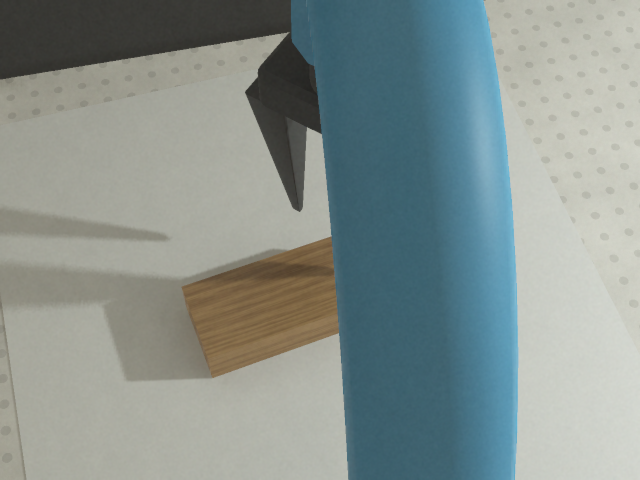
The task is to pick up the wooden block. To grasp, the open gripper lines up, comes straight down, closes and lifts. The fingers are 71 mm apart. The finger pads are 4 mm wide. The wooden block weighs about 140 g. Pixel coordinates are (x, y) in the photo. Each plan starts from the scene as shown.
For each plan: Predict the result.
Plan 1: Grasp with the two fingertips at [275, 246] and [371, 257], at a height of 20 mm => It slips out as the fingers close.
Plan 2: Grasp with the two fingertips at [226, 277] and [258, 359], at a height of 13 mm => It's held firmly, and lifts cleanly.
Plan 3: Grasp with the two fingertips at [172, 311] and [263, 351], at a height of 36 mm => The fingers miss it, and close on air.
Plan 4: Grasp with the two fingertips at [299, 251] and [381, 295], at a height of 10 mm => It slips out as the fingers close.
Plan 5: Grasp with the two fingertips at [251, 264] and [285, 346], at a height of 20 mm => It's held firmly, and lifts cleanly.
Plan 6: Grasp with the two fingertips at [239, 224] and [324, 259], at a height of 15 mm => A finger hits the wooden block on the way in.
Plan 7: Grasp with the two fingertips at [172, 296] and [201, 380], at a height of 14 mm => The fingers miss it, and close on air.
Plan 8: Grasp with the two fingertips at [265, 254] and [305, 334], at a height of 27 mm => It's held firmly, and lifts cleanly.
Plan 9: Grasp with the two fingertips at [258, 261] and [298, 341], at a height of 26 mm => It's held firmly, and lifts cleanly.
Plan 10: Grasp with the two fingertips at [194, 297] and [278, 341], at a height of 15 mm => A finger hits the wooden block on the way in.
